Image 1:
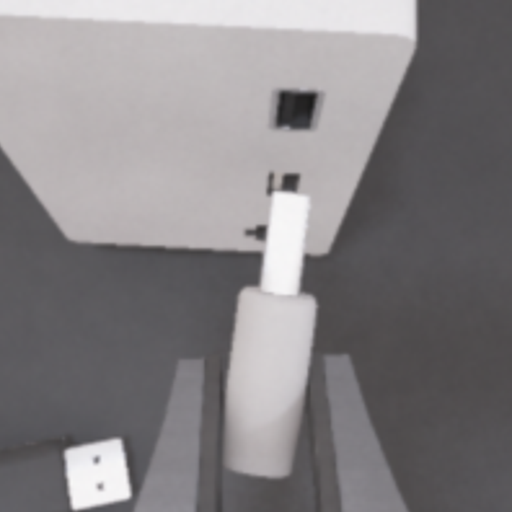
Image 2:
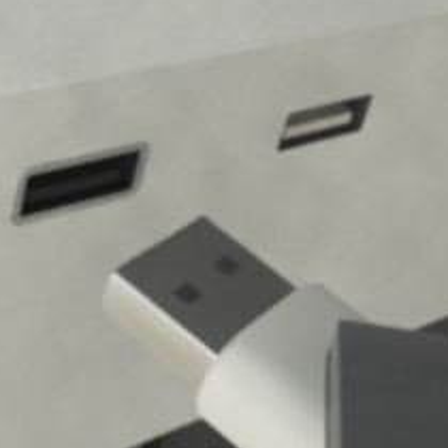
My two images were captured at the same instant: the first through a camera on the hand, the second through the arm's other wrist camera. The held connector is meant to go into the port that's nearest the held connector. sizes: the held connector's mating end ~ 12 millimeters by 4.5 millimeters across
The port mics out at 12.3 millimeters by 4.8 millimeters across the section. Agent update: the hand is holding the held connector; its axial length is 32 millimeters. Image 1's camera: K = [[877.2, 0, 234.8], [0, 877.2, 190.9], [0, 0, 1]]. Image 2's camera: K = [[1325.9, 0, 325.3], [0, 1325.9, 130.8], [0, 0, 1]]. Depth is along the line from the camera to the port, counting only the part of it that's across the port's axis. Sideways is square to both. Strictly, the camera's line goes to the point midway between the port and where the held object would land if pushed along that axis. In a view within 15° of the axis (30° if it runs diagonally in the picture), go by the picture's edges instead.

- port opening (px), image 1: (295, 110)
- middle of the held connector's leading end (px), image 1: (292, 196)
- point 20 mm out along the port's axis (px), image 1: (289, 264)
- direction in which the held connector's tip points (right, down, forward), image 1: [0.14, -0.99, 0.06]
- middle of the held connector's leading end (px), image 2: (152, 258)
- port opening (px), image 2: (81, 182)
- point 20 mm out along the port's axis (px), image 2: (210, 321)
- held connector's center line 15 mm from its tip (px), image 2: (283, 364)
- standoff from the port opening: 11 mm
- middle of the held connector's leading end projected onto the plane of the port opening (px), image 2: (81, 182)
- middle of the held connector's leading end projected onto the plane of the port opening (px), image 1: (295, 110)

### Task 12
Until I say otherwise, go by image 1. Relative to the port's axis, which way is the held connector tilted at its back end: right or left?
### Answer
left

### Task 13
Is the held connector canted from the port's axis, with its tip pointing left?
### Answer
no

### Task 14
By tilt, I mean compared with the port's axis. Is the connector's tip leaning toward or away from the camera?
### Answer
It's leaning toward the camera.

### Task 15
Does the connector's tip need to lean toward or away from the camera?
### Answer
It needs to lean away from the camera.

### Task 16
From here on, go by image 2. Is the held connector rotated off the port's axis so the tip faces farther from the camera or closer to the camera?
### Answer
closer

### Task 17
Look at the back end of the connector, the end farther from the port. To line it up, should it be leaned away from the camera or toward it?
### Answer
Toward it
